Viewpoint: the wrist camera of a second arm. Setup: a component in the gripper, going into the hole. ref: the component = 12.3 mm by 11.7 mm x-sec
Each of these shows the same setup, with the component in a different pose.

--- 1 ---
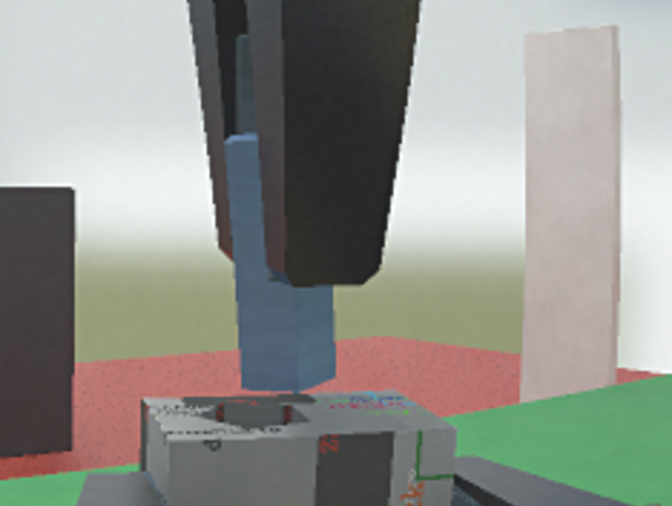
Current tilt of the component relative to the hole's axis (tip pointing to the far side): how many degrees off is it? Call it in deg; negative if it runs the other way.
5

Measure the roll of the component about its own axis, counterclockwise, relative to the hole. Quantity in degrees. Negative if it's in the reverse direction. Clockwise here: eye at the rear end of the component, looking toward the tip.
17
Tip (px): (285, 379)

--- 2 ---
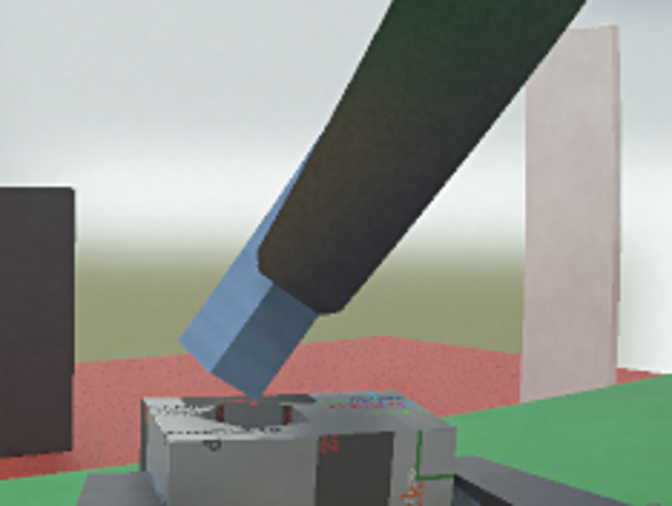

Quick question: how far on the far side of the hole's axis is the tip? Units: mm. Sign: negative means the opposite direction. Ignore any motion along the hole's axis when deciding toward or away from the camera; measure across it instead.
-3.0

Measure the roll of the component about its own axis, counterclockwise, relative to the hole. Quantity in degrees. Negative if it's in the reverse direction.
-9
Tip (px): (220, 370)

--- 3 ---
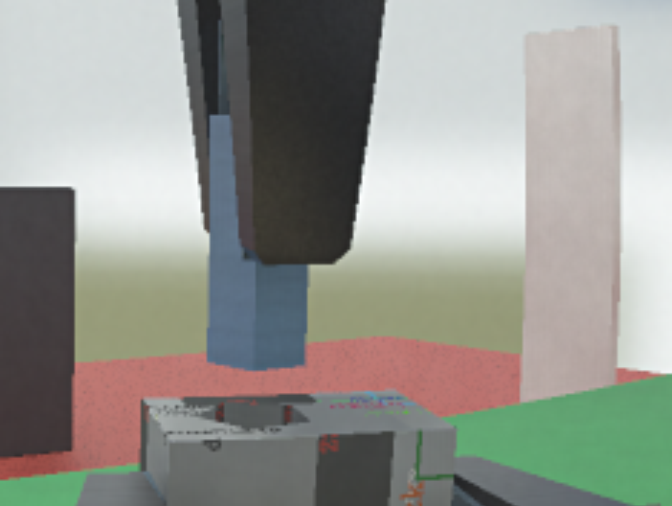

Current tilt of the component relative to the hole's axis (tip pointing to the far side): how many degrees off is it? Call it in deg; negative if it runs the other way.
0

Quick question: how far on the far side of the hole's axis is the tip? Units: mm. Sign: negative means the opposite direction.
0.0

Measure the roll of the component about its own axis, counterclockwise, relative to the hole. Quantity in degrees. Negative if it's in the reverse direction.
0
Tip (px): (256, 361)

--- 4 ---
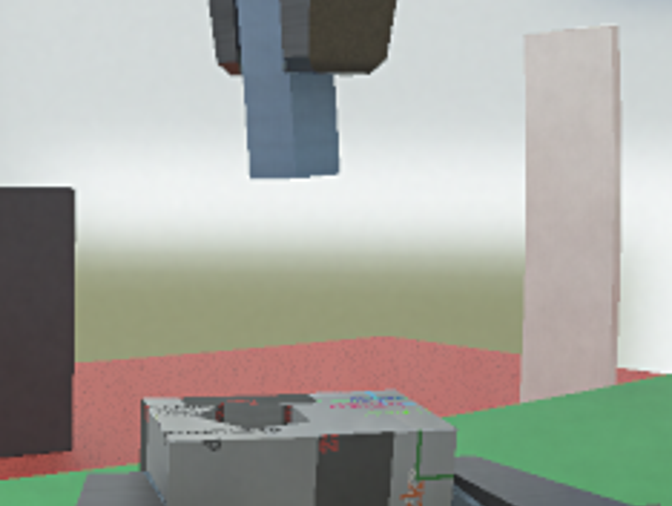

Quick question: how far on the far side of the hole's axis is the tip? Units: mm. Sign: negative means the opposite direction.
14.8

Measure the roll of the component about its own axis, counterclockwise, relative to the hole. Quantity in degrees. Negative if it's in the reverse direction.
4
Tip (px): (294, 176)

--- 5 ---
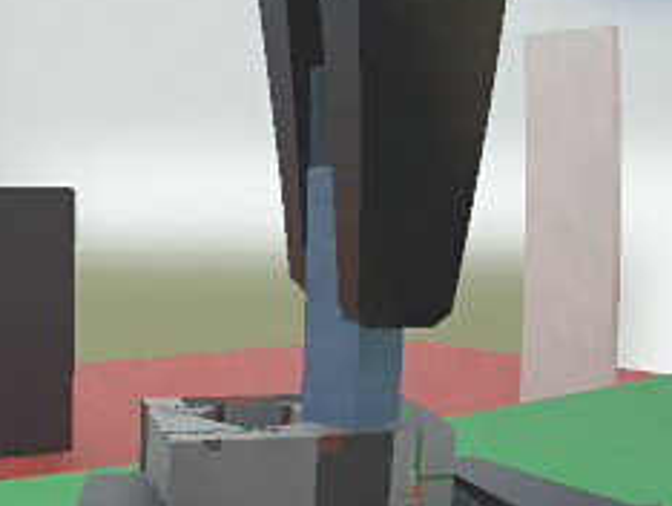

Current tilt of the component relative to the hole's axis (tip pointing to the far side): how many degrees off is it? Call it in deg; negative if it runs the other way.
0

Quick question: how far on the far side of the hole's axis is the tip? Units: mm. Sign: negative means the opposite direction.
-1.3

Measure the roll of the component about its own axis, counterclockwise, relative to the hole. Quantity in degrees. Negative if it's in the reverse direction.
7
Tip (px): (347, 416)

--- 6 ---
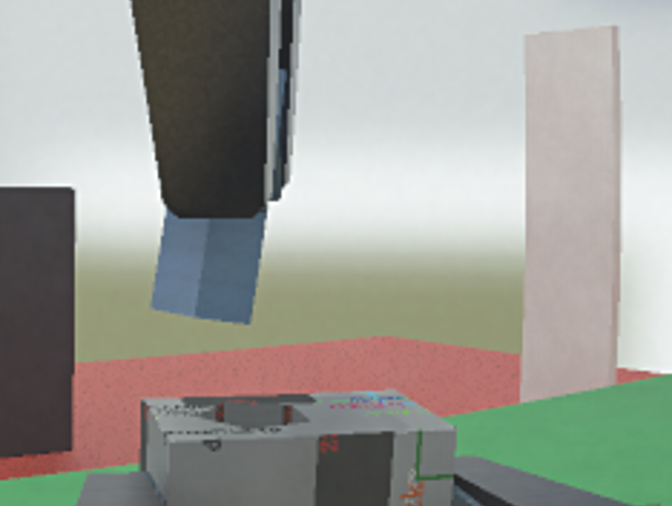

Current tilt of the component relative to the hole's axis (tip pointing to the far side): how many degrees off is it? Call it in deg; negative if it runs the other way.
-7

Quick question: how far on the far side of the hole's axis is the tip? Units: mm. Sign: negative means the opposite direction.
-4.3

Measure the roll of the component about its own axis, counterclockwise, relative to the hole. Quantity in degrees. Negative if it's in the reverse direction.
-3
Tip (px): (202, 316)

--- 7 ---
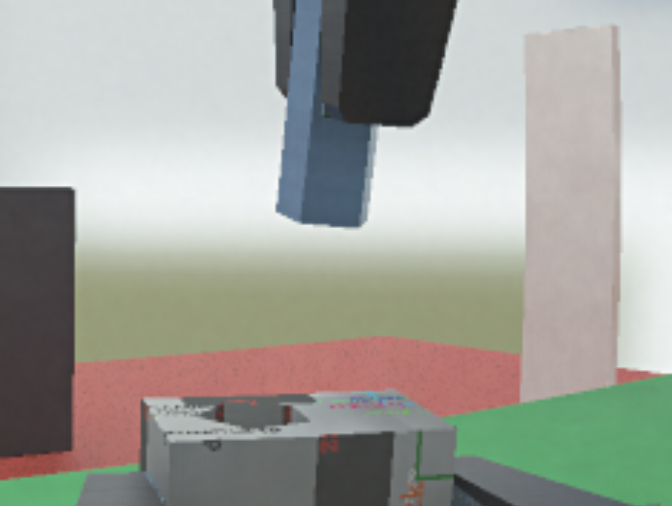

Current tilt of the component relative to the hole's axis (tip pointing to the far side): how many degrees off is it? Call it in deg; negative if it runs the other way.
5

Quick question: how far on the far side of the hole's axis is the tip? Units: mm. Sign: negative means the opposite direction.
6.5

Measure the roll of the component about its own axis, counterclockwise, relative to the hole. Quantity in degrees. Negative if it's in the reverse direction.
-27
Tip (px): (323, 219)

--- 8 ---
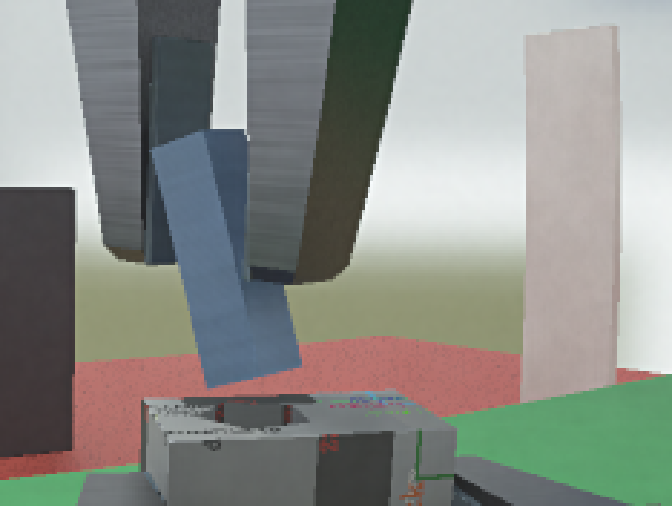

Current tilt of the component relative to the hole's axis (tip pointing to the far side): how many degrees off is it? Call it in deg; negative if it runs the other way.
-12

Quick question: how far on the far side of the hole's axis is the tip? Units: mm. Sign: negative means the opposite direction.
-1.8

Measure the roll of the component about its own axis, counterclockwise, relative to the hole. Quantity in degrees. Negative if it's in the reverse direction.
15
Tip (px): (252, 378)
